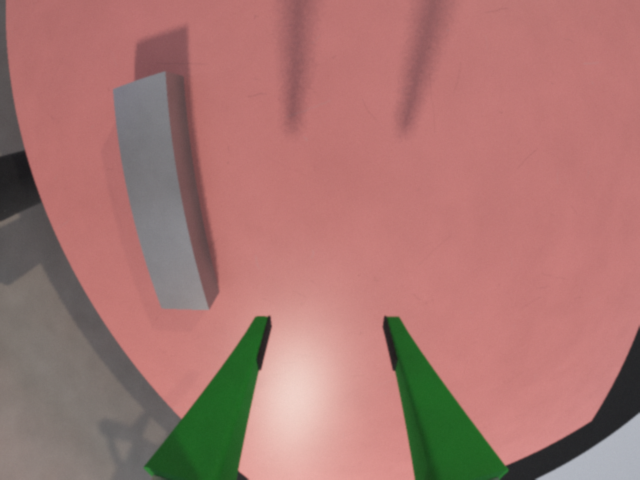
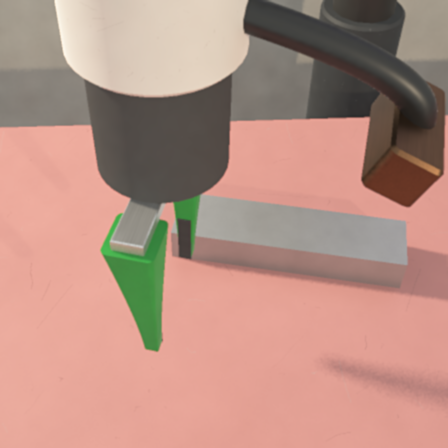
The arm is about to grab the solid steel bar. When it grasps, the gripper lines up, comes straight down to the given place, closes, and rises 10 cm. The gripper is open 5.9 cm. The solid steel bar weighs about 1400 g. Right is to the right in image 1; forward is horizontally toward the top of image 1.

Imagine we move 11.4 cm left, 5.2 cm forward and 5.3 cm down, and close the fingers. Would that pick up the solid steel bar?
Yes

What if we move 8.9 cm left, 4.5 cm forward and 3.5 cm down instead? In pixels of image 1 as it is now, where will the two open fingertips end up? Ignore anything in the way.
(145, 220) and (226, 218)

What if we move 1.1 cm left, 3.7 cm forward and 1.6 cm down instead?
(250, 244) and (363, 244)
